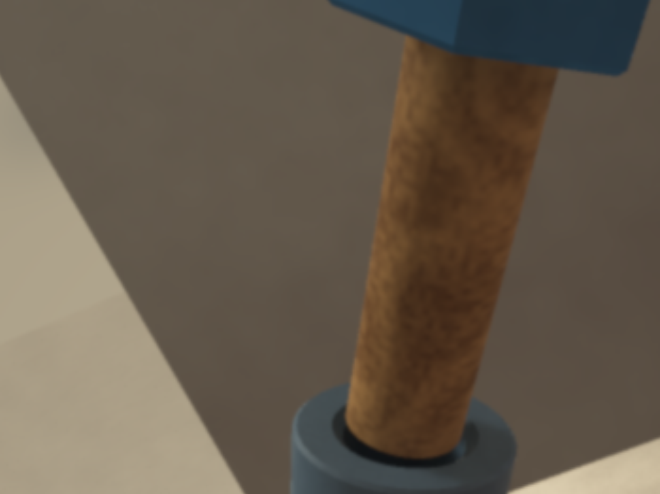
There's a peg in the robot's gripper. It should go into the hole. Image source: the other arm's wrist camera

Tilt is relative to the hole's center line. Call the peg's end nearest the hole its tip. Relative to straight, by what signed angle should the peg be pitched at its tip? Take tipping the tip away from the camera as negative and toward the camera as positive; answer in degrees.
+3°
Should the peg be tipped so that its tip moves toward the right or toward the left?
Its tip should move toward the right.
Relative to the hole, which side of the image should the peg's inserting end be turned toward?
Right
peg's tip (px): (404, 423)
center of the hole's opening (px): (405, 428)
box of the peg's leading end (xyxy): [346, 391, 460, 457]
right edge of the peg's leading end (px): (461, 433)
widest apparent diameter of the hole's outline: 124 px
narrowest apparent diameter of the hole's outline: 62 px
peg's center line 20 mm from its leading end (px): (449, 208)
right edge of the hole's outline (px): (467, 435)
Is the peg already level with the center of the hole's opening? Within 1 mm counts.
yes
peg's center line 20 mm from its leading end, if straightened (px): (428, 200)
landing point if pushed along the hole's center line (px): (403, 429)
